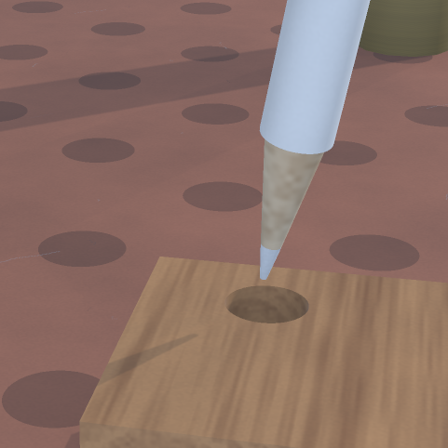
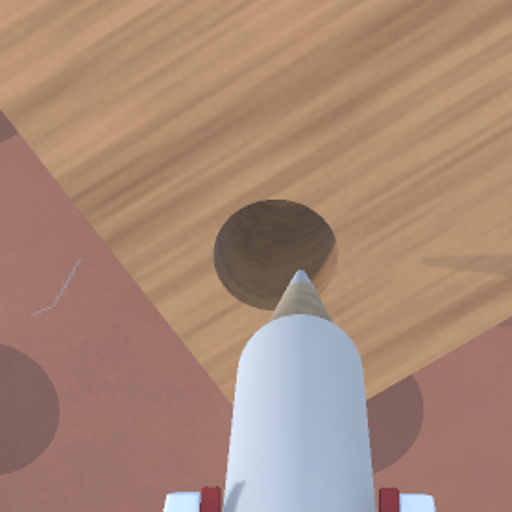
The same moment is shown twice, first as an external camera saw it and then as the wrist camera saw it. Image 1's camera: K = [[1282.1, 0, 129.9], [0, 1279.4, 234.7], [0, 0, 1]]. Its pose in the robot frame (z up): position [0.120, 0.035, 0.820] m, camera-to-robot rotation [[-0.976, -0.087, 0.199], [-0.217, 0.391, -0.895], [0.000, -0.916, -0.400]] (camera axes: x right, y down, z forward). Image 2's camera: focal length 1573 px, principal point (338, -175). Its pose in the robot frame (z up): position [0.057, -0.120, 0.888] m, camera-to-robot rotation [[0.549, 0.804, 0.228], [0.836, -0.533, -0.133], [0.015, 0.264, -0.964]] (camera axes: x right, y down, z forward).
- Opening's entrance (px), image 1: (266, 303)
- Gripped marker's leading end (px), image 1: (263, 277)
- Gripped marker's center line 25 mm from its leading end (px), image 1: (290, 160)
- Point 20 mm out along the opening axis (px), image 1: (271, 206)
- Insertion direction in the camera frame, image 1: [0.00, 0.92, 0.40]
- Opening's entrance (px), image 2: (275, 255)
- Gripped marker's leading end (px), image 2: (300, 275)
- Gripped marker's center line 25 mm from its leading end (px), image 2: (300, 356)
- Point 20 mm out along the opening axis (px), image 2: (271, 348)
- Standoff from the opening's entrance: 7.0 mm
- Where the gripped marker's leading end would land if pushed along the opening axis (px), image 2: (301, 244)
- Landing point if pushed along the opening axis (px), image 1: (261, 311)
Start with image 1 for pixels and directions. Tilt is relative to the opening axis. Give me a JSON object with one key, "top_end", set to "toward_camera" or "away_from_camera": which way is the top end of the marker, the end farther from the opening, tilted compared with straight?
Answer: {"top_end": "toward_camera"}
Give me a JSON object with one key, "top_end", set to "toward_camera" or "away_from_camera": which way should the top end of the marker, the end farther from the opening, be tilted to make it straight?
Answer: {"top_end": "away_from_camera"}
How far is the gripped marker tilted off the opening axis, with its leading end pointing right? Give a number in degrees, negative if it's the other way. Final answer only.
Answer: -9
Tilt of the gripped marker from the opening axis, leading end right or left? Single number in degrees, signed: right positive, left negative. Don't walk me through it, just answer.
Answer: -9
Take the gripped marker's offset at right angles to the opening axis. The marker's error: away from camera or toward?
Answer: Toward the camera.
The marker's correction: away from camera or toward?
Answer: Away from the camera.
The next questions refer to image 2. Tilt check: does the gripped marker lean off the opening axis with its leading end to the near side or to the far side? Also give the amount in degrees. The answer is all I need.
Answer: Far side, 12 deg
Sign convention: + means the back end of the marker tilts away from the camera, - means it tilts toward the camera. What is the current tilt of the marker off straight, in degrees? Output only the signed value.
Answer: -12
